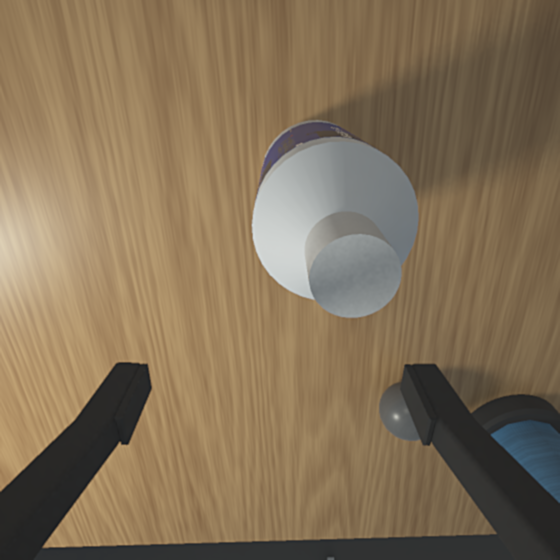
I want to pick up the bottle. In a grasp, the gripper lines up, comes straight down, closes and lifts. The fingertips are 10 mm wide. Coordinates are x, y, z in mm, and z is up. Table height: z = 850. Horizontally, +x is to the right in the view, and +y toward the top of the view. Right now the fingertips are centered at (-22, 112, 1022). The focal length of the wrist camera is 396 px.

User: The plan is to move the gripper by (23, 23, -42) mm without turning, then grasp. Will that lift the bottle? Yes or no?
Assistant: Yes
